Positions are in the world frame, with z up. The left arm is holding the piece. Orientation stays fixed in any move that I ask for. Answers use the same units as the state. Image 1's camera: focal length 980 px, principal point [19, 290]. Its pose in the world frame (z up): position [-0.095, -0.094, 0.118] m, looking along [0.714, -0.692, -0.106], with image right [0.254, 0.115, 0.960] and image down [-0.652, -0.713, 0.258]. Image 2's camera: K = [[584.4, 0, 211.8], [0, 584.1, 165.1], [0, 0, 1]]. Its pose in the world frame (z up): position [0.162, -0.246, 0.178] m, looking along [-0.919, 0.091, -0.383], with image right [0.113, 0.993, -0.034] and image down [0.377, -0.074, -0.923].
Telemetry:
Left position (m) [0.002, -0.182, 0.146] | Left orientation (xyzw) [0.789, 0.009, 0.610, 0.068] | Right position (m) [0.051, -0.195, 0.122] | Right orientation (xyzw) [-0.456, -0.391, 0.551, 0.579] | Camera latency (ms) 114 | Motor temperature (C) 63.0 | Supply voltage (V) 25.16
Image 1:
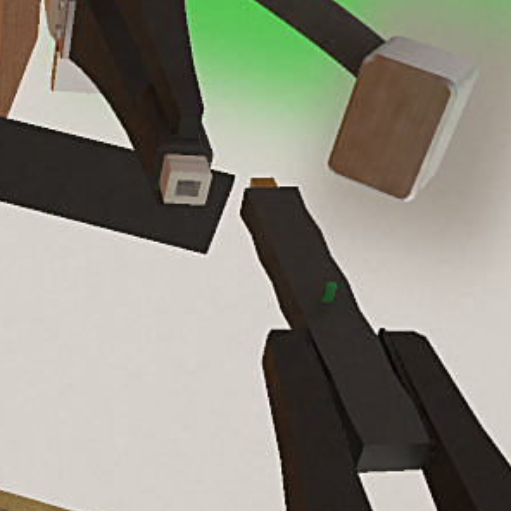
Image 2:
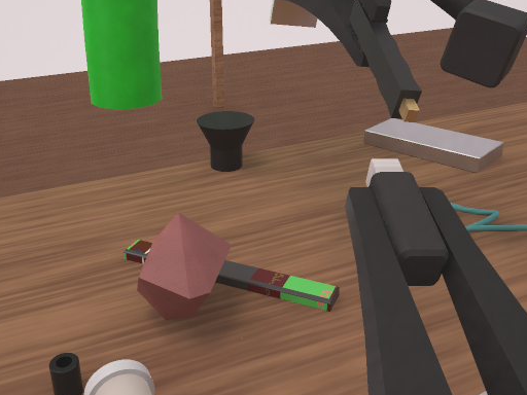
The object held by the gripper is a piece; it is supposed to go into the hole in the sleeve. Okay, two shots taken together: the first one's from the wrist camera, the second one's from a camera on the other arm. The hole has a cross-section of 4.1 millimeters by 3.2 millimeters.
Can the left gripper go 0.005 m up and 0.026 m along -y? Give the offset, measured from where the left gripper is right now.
[0.000, -0.026, 0.005]

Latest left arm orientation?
[0.789, 0.009, 0.610, 0.068]

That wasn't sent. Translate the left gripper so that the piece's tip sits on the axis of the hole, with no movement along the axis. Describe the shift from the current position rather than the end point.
[-0.003, -0.008, -0.008]
